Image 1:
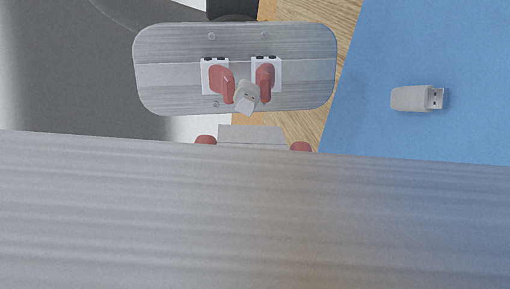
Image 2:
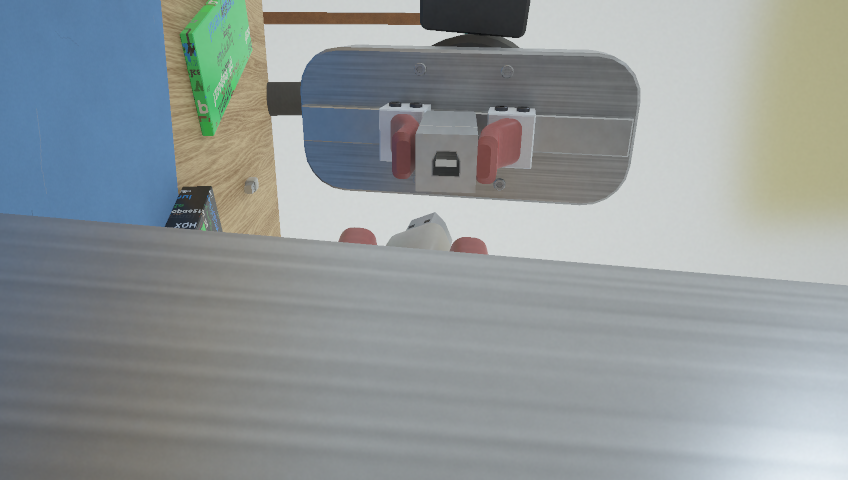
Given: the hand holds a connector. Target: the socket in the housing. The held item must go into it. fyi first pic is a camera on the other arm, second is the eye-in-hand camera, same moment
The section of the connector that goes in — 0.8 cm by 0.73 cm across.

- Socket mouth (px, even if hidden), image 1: [247, 152]
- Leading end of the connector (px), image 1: [245, 106]
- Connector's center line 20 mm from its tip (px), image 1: [247, 93]
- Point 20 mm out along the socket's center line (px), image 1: [244, 128]
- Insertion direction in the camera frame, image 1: [0.07, 0.42, -0.91]
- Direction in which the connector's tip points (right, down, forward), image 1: [-0.01, 0.44, -0.90]
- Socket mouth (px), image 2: [446, 163]
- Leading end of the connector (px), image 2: [429, 230]
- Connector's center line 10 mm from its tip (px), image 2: [422, 246]
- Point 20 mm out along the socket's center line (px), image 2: [443, 181]
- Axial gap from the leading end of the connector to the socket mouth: 5.20 cm
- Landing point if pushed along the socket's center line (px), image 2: [439, 170]
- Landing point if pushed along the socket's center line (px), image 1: [253, 158]
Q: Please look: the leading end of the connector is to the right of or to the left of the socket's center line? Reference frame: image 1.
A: Right
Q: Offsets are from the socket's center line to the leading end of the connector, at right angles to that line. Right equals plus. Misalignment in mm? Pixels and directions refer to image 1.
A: 1.5 mm
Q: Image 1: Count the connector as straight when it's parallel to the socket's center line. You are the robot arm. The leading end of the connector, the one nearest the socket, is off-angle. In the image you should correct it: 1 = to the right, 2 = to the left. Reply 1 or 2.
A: 1
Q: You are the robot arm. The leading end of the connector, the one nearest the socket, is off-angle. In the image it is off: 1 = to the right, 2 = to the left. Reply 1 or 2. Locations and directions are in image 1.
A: 2
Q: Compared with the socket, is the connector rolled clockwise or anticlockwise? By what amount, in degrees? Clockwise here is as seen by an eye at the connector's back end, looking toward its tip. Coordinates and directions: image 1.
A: 23 degrees anticlockwise
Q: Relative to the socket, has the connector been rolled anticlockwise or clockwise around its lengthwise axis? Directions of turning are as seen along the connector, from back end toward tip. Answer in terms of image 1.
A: Anticlockwise
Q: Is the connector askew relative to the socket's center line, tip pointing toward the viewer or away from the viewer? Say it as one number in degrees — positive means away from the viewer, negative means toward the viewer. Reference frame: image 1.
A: 1
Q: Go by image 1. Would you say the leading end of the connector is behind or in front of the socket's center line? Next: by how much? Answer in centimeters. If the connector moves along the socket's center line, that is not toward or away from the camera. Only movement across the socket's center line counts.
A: 0.25 cm behind
